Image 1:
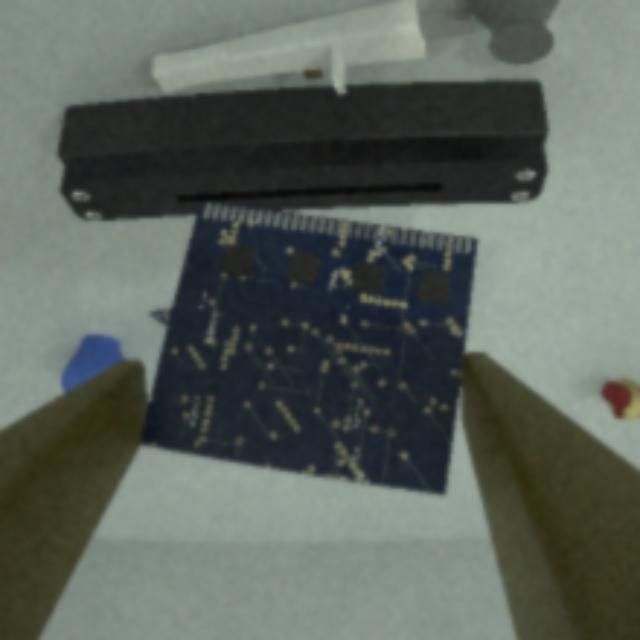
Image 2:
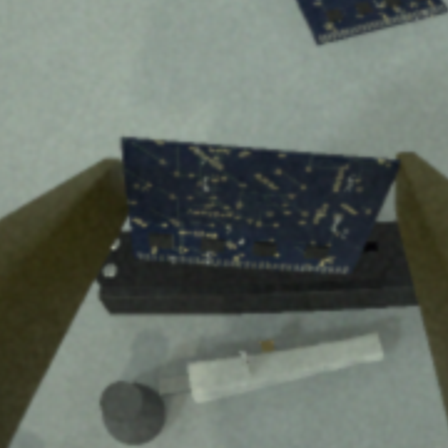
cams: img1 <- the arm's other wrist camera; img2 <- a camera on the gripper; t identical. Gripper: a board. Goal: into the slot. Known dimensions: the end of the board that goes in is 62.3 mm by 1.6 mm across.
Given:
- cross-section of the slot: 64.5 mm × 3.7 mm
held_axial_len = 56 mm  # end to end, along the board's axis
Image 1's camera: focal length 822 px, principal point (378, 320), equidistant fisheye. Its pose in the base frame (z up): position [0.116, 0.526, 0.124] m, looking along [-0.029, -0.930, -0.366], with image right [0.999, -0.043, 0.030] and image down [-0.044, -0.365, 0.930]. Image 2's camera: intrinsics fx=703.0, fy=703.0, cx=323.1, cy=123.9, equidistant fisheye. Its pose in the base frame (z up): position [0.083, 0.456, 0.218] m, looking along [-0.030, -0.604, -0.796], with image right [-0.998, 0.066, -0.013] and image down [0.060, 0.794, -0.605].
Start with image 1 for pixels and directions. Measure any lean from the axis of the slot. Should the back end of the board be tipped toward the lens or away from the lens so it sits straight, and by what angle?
Toward the lens, 2°
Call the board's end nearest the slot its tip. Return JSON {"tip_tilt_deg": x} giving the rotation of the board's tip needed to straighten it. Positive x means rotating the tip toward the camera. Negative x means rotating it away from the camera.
{"tip_tilt_deg": -2}
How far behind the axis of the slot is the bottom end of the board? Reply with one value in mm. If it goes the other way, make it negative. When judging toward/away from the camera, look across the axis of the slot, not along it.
-12.3
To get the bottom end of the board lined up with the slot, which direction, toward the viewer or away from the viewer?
Away
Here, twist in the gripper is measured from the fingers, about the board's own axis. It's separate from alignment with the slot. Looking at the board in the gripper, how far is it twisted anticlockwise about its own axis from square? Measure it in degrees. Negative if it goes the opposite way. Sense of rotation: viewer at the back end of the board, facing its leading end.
0
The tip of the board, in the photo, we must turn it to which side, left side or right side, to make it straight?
left
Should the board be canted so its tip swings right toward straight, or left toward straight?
Left
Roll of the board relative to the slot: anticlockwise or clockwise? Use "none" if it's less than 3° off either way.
none
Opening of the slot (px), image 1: (307, 192)
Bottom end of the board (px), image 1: (336, 220)
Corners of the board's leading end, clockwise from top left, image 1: (204, 201), (473, 237), (472, 240), (205, 205)
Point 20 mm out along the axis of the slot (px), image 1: (307, 267)
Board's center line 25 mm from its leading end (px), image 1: (316, 325)
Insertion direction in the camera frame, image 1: [-0.03, -0.93, 0.37]
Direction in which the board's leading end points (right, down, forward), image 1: [0.15, -0.93, 0.35]
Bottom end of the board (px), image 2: (243, 265)
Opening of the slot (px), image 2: (273, 250)
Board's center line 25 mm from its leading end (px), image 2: (250, 221)
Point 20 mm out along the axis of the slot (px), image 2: (268, 219)
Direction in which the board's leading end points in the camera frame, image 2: [-0.17, 0.61, 0.77]
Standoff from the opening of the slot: 14.3 mm
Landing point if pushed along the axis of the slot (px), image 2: (248, 285)
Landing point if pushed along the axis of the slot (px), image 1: (336, 164)
